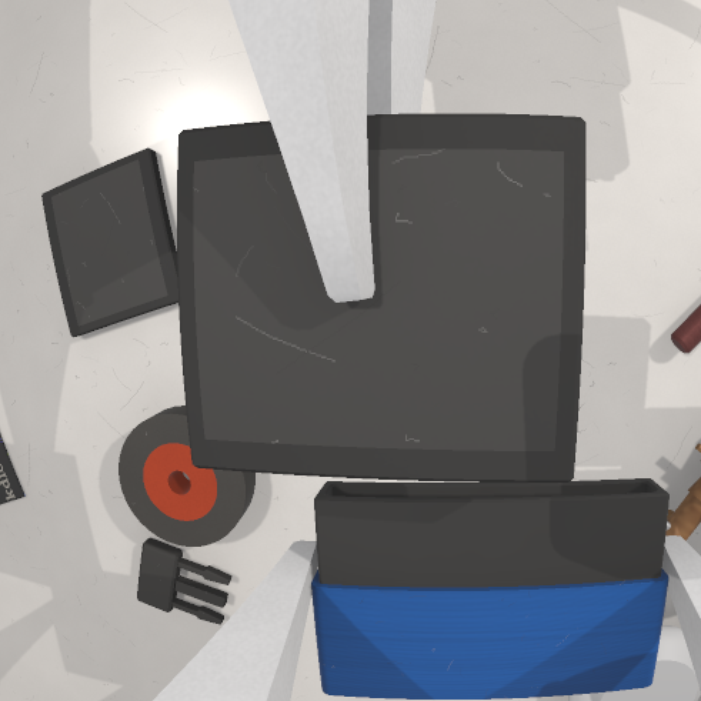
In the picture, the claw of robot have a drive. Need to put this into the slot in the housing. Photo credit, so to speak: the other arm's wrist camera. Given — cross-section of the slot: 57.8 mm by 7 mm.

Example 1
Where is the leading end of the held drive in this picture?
(375, 472)
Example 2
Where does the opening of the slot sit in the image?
(493, 490)
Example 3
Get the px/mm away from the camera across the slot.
1.8
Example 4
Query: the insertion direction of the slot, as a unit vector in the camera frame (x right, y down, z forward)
[0.00, 1.00, 0.08]
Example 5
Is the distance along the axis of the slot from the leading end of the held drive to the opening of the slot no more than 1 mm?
No
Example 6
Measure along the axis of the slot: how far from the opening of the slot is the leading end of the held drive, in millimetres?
8 mm
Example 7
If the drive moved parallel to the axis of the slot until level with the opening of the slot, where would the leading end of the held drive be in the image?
(377, 520)
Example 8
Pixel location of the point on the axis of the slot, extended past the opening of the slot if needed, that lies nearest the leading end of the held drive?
(494, 448)
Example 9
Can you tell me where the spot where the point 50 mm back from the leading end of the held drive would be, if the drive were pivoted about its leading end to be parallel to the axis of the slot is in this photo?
(375, 130)
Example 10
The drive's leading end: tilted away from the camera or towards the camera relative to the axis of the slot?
Away
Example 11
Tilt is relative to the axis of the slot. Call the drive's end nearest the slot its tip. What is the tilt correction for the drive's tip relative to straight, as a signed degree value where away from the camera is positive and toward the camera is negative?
-5.9°
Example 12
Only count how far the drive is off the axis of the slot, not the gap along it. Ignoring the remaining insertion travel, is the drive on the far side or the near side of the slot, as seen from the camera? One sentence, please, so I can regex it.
It is on the near side.
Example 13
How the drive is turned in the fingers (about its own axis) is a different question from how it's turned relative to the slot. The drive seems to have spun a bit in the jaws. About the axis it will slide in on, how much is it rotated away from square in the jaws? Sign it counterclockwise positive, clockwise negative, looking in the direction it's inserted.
15.7°
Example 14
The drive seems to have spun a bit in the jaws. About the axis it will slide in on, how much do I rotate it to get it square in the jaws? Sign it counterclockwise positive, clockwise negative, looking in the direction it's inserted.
-15.7°
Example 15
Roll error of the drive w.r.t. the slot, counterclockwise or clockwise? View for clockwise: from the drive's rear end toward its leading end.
Clockwise
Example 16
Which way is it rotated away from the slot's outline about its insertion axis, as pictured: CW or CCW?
CW
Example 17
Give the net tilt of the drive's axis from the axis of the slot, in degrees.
5.9°
